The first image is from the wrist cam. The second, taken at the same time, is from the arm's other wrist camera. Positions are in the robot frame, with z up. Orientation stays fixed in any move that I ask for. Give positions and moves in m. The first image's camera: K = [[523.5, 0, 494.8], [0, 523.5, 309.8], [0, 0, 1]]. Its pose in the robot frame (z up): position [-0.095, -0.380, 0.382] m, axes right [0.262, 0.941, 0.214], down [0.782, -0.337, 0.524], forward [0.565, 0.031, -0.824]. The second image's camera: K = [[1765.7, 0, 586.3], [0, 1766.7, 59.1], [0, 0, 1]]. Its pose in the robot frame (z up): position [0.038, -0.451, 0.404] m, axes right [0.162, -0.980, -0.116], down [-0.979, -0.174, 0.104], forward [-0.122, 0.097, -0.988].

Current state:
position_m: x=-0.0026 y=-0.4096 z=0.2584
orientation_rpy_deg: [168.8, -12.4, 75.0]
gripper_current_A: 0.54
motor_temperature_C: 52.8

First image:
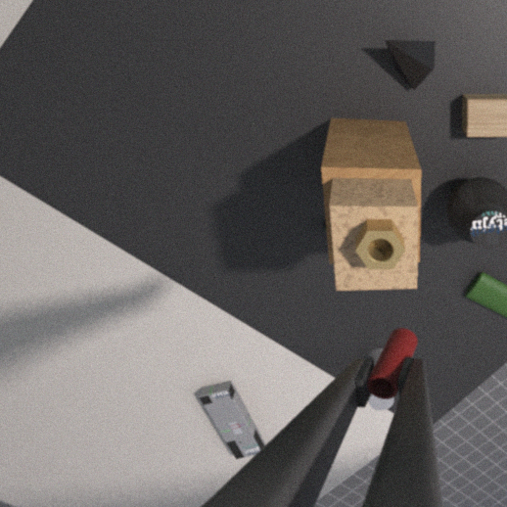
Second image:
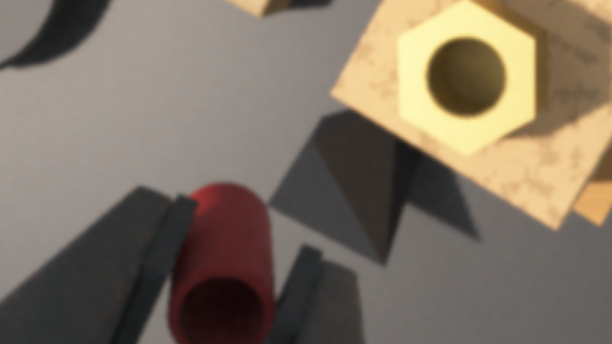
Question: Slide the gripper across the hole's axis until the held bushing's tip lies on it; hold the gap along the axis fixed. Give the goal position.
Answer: x=0.0034 y=-0.4166 z=0.2584
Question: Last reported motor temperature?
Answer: 52.8 C
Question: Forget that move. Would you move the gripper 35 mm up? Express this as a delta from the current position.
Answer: x=0.0000 y=0.0000 z=0.0350
